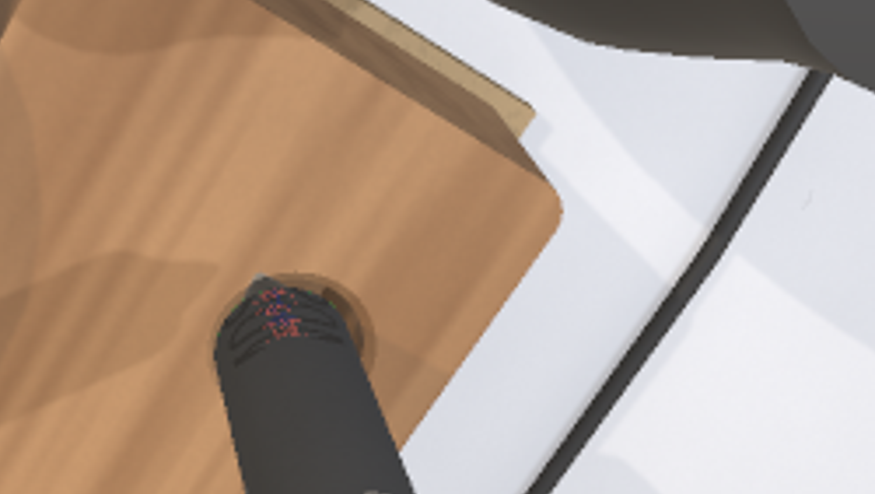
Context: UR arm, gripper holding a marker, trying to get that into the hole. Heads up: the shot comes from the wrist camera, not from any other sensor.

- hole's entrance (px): (292,352)
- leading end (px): (259,278)
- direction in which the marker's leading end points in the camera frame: [-0.17, -0.53, 0.83]
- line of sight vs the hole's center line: 26°
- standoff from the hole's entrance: 6.7 mm
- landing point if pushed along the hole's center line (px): (251,250)
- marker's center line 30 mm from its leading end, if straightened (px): (301,430)
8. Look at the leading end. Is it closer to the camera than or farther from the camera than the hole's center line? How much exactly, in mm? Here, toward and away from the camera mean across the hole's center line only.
closer, 11.5 mm
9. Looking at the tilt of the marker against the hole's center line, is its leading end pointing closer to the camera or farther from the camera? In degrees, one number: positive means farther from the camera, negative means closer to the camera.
0
